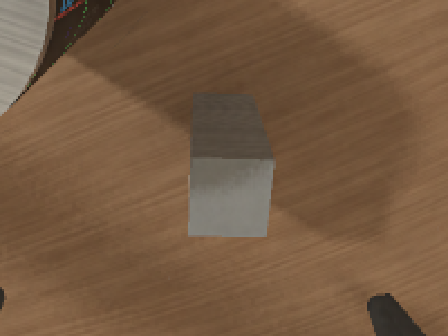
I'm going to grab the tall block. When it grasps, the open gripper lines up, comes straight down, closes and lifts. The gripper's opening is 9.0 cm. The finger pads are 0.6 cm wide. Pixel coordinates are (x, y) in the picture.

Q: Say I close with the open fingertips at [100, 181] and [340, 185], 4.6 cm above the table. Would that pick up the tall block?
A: Yes
